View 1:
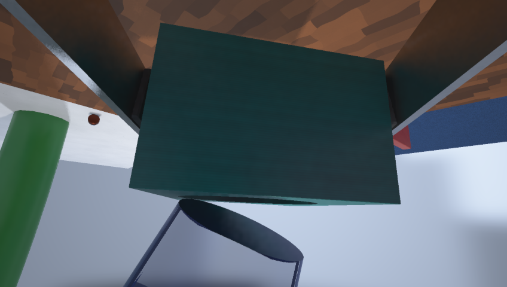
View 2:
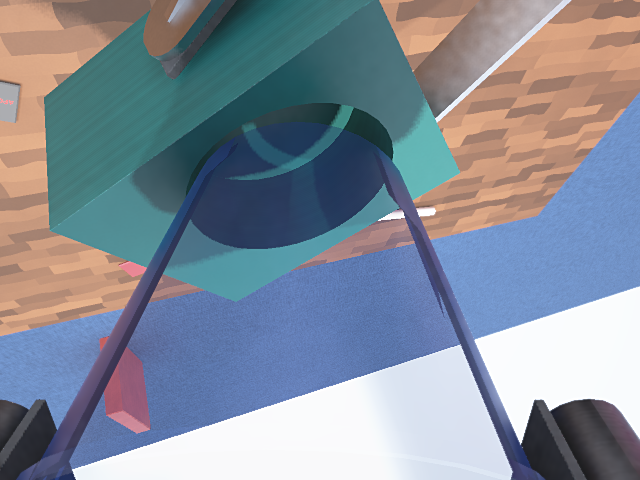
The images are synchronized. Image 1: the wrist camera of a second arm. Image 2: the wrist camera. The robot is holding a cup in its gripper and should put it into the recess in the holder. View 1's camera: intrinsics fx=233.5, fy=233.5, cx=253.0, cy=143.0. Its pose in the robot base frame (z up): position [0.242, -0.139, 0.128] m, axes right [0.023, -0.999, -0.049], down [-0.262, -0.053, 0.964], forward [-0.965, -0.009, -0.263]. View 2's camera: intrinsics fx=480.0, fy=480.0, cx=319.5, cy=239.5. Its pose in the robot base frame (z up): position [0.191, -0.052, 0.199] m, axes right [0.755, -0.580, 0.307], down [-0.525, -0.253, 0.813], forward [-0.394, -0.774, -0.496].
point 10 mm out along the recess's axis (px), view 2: (305,218)
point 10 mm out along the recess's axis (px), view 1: (246,227)
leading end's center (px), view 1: (241,225)
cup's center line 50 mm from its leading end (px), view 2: (293,417)
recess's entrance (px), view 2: (294,187)

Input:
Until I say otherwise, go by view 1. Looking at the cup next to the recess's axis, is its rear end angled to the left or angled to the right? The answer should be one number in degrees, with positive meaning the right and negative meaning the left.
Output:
-20

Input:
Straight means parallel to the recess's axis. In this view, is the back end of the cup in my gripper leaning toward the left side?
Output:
Yes

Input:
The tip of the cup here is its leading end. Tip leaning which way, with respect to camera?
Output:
Toward the camera.

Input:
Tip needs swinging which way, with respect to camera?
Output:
Away from the camera.

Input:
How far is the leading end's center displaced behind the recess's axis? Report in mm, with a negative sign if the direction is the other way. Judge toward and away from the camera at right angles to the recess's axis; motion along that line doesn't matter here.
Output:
-0.4
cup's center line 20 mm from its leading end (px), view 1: (219,276)
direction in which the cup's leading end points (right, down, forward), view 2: [0.00, -0.73, 0.69]
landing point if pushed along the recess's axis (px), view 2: (290,183)
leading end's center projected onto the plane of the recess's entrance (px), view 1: (242,200)
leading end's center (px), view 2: (301,213)
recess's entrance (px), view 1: (247,200)

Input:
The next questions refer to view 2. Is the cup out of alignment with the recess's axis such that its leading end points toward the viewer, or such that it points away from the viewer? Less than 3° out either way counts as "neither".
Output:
away

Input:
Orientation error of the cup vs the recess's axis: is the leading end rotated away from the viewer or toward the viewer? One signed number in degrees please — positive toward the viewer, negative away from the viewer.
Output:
-15
